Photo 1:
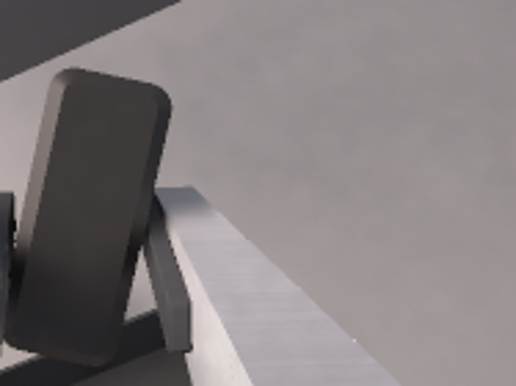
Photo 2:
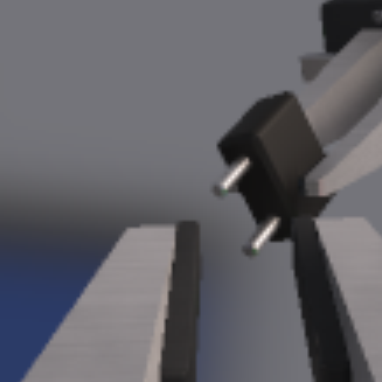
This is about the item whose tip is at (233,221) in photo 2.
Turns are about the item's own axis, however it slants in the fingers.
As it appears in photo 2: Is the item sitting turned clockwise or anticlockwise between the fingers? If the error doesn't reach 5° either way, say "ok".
anticlockwise
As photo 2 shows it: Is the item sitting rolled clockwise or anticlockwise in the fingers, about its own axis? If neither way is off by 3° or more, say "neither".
anticlockwise
